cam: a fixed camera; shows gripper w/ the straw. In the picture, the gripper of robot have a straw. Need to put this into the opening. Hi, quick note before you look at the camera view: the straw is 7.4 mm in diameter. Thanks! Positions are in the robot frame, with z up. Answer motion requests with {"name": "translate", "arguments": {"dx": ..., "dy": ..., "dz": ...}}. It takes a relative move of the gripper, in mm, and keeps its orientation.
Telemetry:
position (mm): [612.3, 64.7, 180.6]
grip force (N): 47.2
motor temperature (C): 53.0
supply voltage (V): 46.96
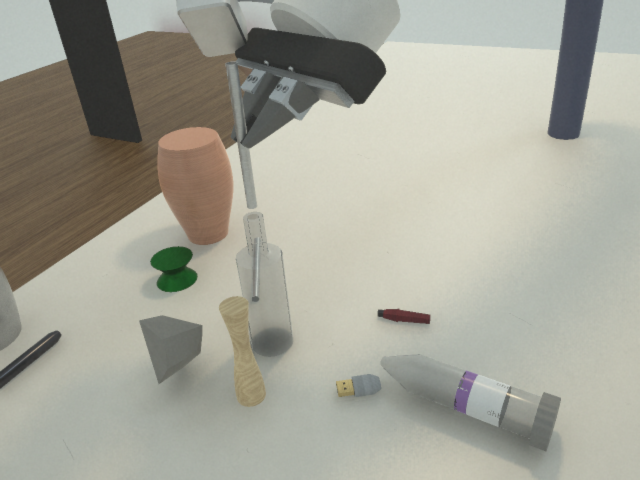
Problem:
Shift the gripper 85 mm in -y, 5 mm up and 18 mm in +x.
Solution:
{"name": "translate", "arguments": {"dx": 18.0, "dy": -85.0, "dz": 5.0}}
